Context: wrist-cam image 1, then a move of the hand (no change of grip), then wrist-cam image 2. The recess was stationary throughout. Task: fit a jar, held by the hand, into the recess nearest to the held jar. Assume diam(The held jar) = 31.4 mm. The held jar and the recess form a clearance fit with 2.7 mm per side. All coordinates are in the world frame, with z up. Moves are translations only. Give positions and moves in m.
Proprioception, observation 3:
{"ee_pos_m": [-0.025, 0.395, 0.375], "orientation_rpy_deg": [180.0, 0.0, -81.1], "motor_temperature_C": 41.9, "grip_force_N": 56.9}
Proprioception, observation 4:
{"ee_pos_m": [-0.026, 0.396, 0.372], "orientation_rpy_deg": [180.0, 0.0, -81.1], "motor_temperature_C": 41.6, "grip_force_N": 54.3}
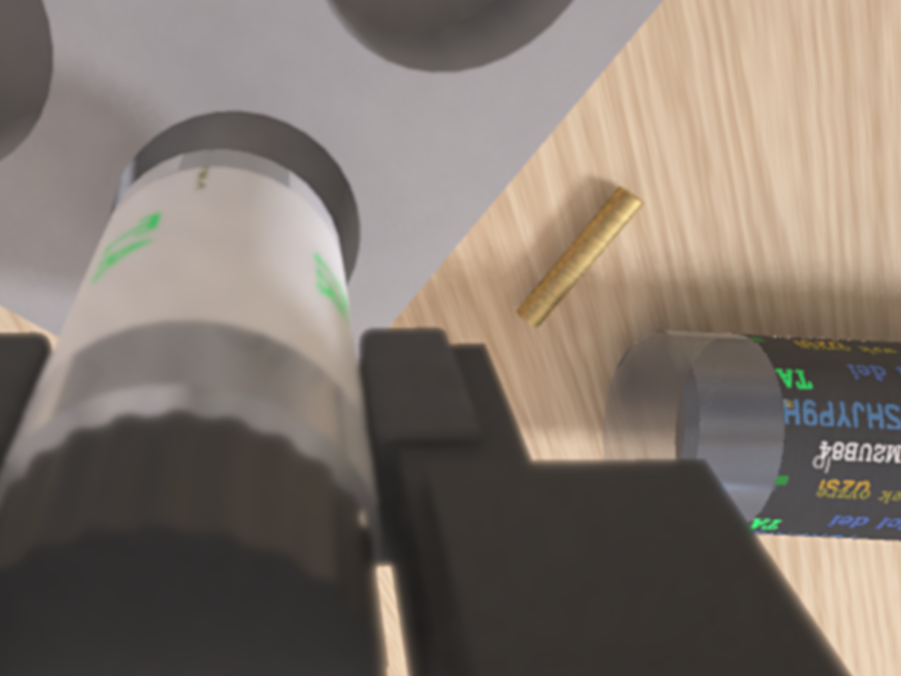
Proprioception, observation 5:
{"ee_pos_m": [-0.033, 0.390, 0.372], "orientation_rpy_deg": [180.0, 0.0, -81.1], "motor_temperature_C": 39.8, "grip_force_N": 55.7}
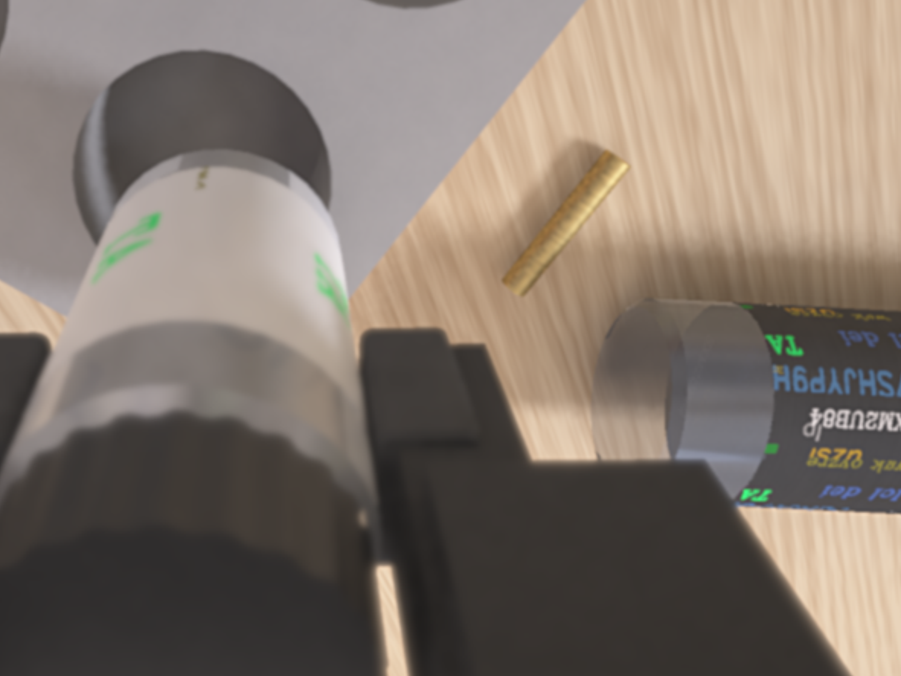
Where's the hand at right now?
[-0.033, 0.390, 0.372]

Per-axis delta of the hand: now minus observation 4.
[-0.007, -0.006, 0.000]

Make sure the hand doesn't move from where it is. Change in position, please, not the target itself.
[0.000, 0.000, 0.000]
